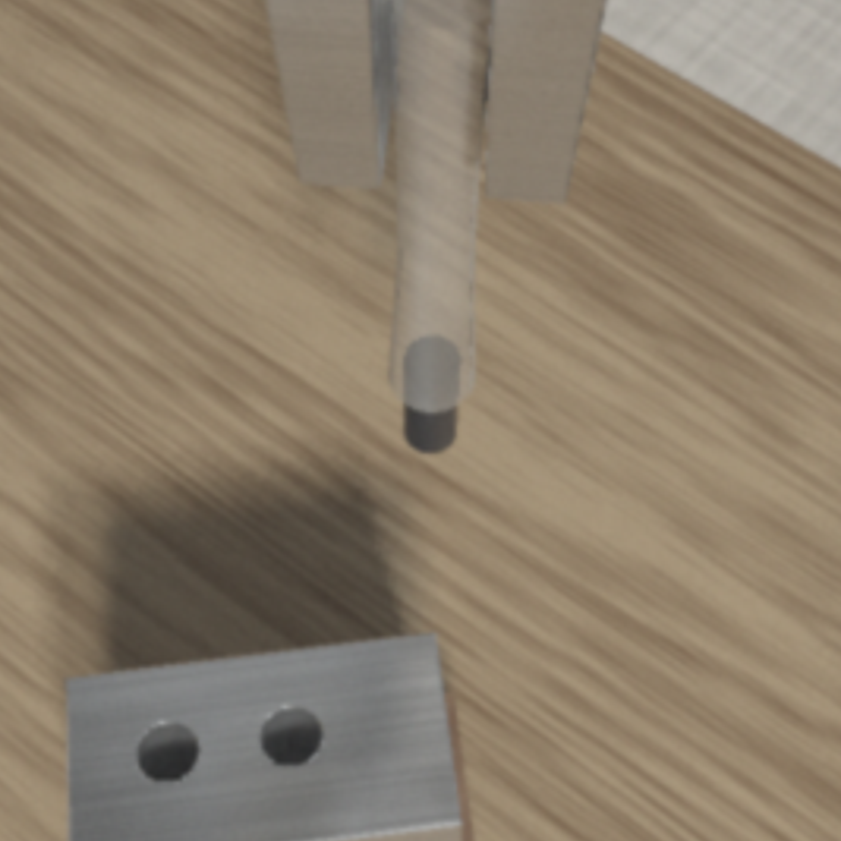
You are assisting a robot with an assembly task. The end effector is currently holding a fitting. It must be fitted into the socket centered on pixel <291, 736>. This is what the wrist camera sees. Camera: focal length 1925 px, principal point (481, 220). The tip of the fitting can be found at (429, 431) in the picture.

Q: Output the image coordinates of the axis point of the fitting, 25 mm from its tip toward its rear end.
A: (433, 317)

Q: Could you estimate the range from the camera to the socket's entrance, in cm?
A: 23.5 cm

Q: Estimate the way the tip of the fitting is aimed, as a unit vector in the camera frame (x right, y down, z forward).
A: [-0.04, 0.58, 0.81]

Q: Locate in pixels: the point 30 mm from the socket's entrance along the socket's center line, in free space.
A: (274, 631)

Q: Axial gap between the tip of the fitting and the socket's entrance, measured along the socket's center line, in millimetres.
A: 19.3 mm

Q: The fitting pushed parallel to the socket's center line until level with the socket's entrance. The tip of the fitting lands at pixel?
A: (430, 506)

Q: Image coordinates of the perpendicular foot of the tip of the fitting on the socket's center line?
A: (280, 671)

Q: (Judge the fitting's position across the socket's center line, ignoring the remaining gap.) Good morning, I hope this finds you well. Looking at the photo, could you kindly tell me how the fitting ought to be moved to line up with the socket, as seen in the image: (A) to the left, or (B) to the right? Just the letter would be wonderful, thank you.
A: A

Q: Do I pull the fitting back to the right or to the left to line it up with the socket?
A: left

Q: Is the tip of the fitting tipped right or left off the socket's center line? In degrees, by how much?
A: 1° left

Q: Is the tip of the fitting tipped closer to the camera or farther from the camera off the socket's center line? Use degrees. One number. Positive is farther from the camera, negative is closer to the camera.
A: 0

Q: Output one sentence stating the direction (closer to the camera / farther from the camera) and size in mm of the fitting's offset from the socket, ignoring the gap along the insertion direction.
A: The fitting is 28.4 mm farther from the camera.

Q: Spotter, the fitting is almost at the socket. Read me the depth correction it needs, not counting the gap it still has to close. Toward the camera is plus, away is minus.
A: +28.4 mm
